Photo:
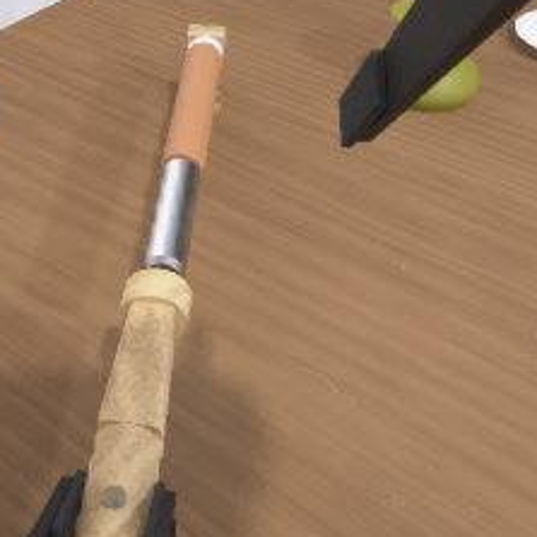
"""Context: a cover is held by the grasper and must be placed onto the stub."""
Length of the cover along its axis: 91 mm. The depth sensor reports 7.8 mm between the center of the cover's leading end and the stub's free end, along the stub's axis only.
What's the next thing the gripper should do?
It's lined up and straight, so guide it straight on.
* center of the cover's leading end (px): [158, 292]
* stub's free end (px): [162, 275]
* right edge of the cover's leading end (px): [191, 298]
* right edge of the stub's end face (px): [178, 278]
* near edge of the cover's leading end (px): [162, 268]
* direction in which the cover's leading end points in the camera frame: [0.15, -0.58, 0.80]
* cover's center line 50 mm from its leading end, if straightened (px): [132, 428]
